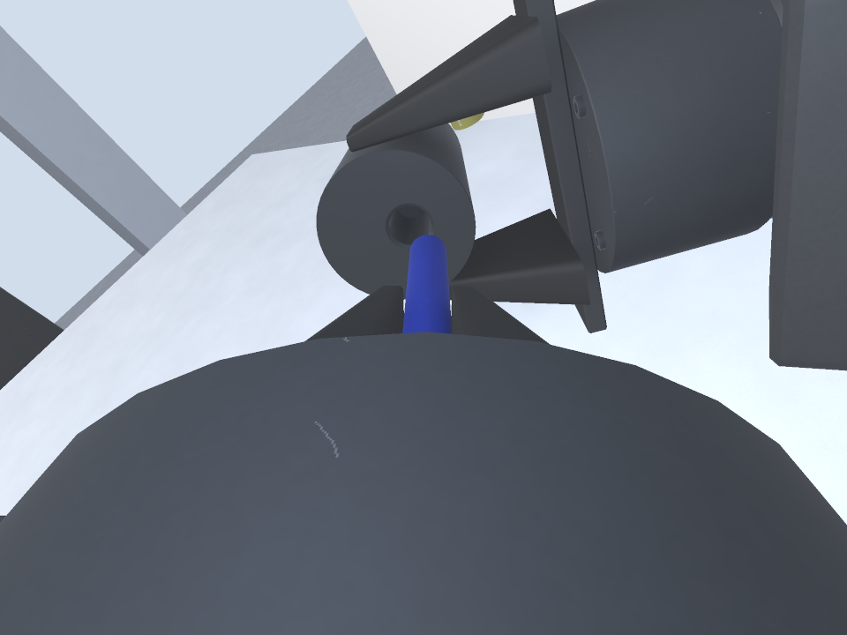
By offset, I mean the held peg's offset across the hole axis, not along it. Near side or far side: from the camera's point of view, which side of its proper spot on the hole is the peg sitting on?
Far side
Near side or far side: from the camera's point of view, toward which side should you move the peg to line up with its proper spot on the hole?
Near side
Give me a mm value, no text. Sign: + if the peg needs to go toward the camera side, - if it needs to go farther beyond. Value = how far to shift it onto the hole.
0.8
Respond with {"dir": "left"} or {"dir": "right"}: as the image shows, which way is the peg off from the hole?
{"dir": "right"}
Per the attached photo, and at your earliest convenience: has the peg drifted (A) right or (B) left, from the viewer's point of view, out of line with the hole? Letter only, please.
A
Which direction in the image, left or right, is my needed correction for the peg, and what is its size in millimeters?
Left, 5.1 mm
